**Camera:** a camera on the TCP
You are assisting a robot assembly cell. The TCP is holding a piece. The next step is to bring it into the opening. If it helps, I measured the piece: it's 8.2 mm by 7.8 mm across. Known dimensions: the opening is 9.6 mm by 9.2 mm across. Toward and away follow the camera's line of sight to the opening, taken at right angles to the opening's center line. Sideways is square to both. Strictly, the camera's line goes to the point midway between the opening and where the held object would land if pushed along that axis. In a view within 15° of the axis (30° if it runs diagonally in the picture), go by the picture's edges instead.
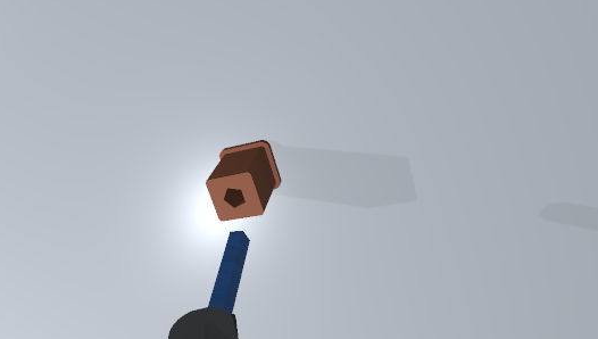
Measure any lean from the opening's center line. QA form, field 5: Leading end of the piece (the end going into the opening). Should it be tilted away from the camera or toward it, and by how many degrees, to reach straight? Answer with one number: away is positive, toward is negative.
8°
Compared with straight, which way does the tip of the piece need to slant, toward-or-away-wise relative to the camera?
Away from the camera
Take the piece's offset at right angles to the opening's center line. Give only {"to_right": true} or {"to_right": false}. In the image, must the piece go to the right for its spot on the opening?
{"to_right": false}
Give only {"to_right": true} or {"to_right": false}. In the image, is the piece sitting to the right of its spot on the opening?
{"to_right": true}
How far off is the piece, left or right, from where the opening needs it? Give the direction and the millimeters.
8.7 mm right
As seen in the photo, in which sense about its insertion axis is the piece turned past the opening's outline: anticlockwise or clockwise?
anticlockwise
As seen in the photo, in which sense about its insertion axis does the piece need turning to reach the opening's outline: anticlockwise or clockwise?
clockwise
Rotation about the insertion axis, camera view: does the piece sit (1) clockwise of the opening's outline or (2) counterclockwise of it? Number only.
2
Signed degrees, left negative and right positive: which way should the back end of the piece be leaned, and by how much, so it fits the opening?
-7°
